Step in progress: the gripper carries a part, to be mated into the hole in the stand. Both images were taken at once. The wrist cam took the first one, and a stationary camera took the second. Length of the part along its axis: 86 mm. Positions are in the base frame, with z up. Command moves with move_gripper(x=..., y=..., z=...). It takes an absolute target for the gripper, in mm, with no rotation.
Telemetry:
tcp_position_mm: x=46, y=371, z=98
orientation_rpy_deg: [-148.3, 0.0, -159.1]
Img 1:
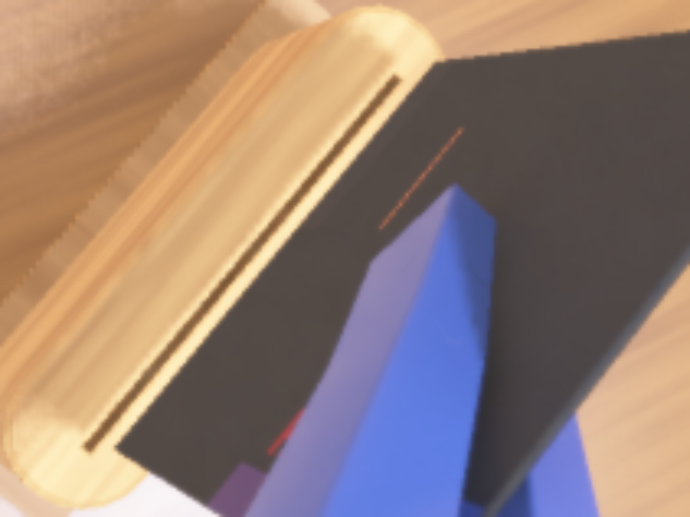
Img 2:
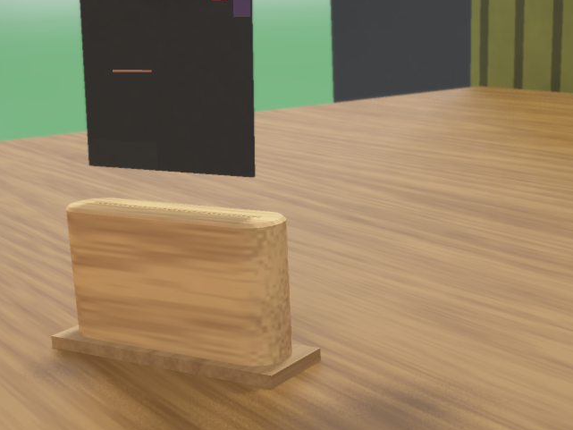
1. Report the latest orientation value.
[-148.3, 0.0, -159.1]
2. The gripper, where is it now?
x=46, y=371, z=98
